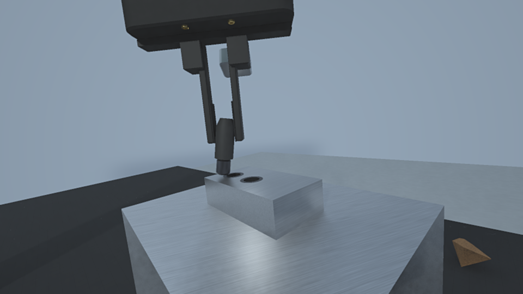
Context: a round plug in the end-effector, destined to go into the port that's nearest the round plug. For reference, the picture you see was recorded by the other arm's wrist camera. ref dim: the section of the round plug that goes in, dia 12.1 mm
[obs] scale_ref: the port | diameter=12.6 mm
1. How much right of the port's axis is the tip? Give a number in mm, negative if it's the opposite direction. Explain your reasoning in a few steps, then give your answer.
Tip at [223, 174], port at [233, 174]
Gap along the axis ≈ 2.1 mm
Pushed straight in, it lands at [223, 176]
Its miss has a component of 10.4 px left
Scale that way ≈ 1.17 px/mm
Offset = 10.4 / 1.17 = 8.9 mm
=> -8.9
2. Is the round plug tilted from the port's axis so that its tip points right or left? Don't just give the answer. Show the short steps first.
Tip at [223, 174]
30 mm back along its center line: [225, 139]
If it were straight, that would be at [219, 139]
The difference has a component of 6.0 px right
At about 1.2 px/mm, that's 6.0 / 1.2 = 5.0 mm
Its back end leans asin(5.0 / 30) = 10° that way, so its tip points left
=> left
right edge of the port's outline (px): [240, 174]
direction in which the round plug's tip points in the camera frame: [-0.08, 0.99, 0.13]
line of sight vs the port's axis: 76°
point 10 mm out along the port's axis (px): [232, 163]
